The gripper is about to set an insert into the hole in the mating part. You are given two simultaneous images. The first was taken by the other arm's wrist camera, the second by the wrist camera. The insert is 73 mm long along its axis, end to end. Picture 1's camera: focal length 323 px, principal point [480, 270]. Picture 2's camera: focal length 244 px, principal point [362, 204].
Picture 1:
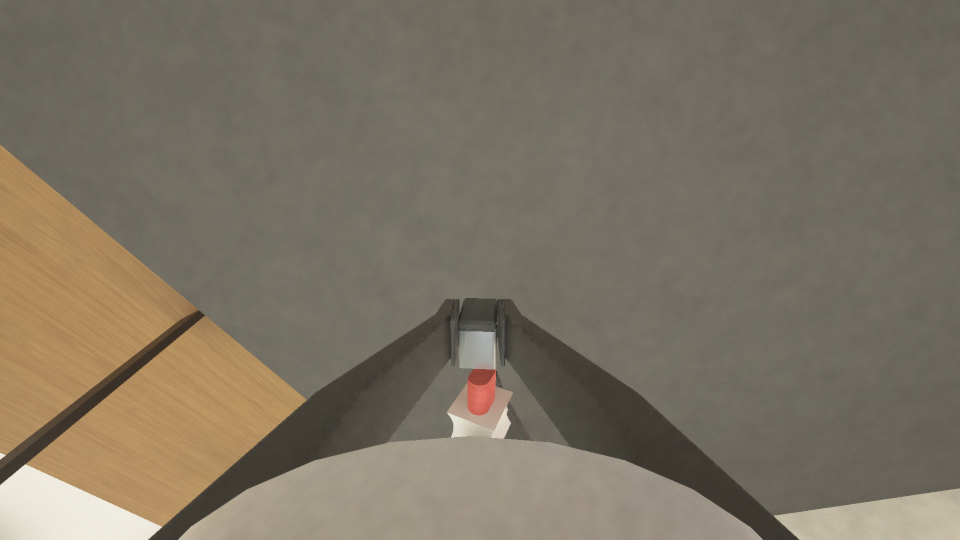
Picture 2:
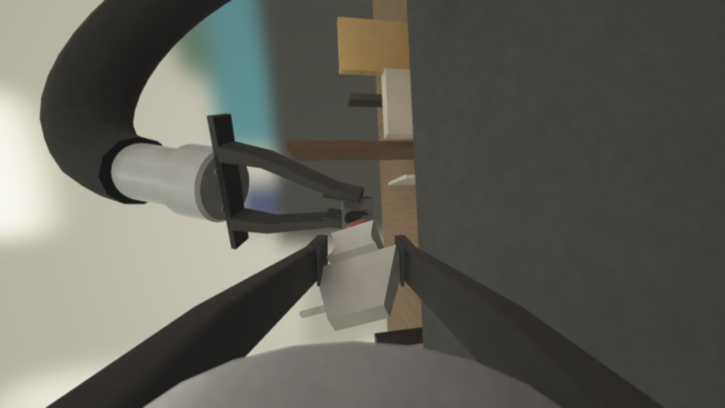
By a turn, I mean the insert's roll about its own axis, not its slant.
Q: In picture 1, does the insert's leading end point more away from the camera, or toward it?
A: toward

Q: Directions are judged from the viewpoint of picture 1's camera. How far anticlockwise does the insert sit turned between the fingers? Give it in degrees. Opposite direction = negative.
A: -20
